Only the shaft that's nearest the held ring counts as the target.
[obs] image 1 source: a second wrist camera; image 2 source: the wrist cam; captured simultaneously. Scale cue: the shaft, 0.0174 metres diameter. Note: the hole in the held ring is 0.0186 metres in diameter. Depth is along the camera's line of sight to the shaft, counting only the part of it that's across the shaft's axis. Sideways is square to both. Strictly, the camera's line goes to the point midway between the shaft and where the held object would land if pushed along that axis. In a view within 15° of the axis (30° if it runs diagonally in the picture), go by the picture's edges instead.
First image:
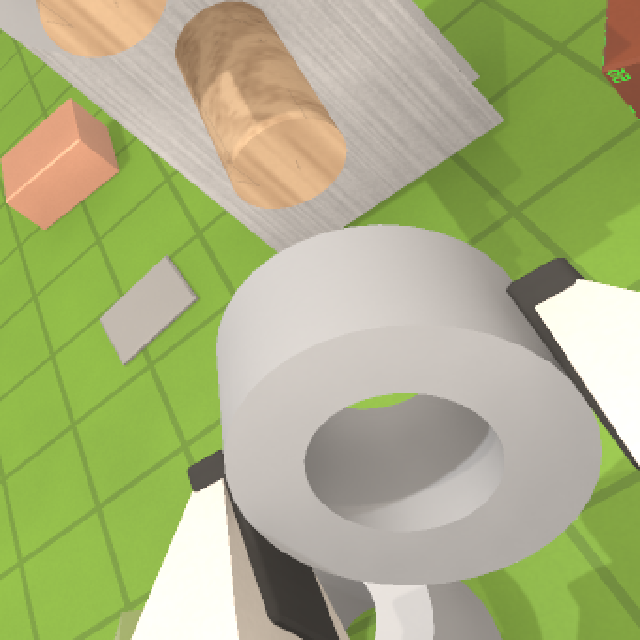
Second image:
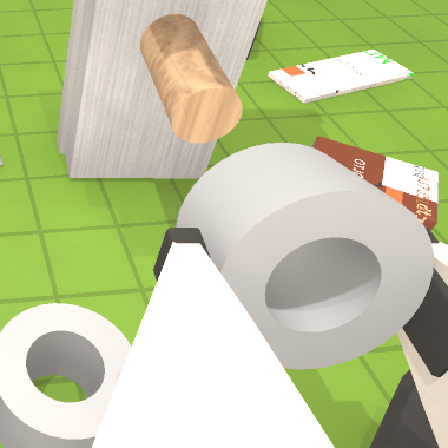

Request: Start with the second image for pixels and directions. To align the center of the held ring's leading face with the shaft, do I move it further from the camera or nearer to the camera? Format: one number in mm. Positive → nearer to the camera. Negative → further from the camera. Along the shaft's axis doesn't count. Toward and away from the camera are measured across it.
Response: -3.6
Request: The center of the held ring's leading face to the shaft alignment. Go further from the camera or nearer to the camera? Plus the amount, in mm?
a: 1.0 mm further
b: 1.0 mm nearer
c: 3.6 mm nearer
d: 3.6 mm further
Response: d
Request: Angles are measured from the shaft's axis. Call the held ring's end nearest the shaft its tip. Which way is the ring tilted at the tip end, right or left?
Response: Left
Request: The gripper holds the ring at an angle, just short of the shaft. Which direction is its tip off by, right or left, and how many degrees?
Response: Left, 10.0 degrees
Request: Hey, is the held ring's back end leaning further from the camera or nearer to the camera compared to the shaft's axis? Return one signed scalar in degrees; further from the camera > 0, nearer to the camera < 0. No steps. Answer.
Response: -16.2
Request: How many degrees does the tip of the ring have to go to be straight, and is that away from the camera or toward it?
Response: 16.2°, toward the camera
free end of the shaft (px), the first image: (288, 165)
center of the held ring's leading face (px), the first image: (365, 349)
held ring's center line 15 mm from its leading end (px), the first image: (388, 424)
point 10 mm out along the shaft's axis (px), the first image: (309, 204)
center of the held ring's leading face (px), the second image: (263, 223)
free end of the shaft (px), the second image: (206, 116)
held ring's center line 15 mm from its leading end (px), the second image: (301, 264)
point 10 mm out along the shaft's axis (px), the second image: (219, 141)
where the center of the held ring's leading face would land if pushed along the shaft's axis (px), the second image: (204, 106)
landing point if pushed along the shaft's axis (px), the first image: (267, 160)
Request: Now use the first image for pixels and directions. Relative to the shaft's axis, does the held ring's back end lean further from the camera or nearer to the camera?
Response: nearer
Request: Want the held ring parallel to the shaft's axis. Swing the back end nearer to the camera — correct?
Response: no
